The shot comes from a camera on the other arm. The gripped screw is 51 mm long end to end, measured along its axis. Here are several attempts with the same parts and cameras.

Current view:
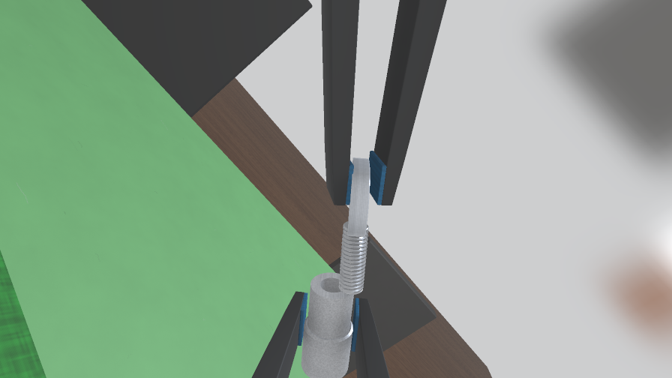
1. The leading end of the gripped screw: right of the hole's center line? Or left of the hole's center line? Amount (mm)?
Right, 7 mm
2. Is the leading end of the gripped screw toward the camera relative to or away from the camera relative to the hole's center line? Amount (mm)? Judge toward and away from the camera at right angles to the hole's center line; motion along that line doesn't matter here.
Toward, 6 mm
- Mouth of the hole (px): (332, 285)
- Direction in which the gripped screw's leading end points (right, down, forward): [-0.06, 0.94, 0.34]
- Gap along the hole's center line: 4 mm

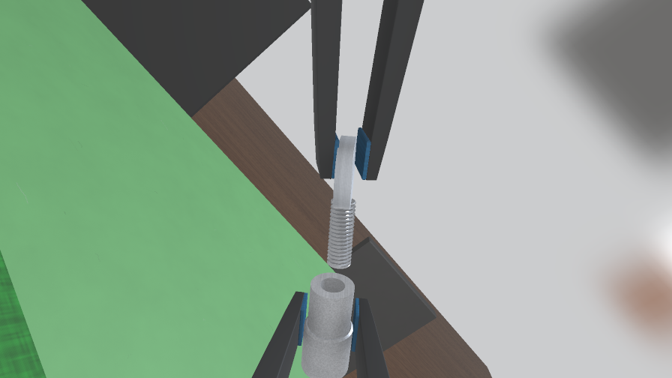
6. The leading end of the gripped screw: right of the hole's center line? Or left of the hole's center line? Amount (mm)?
Right, 2 mm
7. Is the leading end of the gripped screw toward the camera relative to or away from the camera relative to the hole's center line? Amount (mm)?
Away, 2 mm
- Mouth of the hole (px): (332, 285)
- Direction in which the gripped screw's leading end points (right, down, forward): [-0.06, 0.95, 0.30]
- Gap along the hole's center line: 10 mm

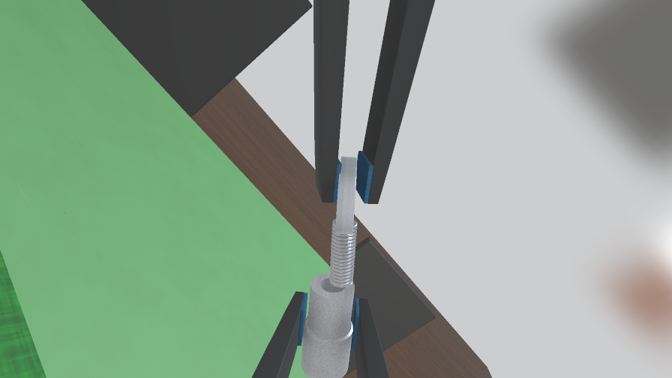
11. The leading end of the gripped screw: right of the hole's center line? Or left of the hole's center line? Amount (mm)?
Right, 3 mm
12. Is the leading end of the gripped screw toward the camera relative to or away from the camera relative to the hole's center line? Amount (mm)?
Away, 1 mm
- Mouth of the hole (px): (332, 285)
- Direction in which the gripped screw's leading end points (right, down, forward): [-0.05, 0.92, 0.39]
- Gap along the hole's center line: 2 mm

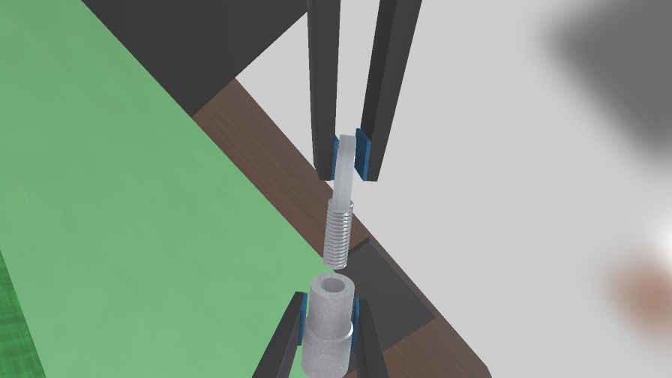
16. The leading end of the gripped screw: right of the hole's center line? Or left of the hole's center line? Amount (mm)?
0 mm
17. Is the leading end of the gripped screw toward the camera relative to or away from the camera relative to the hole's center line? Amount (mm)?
0 mm
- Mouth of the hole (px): (332, 285)
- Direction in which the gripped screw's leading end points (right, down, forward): [-0.09, 0.92, 0.39]
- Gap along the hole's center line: 11 mm

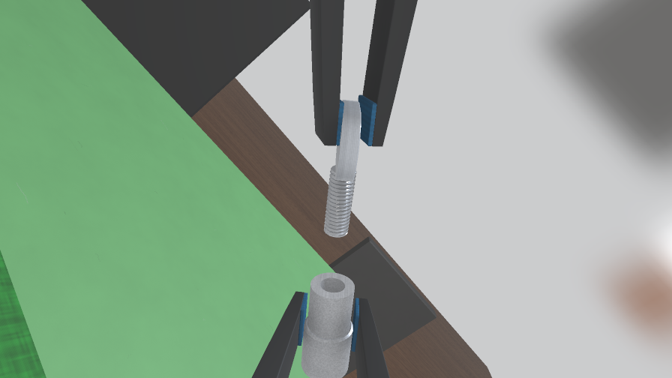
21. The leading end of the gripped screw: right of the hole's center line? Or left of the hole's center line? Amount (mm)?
Left, 1 mm
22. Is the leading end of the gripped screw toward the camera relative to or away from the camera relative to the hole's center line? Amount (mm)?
Away, 4 mm
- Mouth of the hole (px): (332, 285)
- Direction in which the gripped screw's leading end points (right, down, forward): [-0.10, 0.88, 0.46]
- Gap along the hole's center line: 23 mm
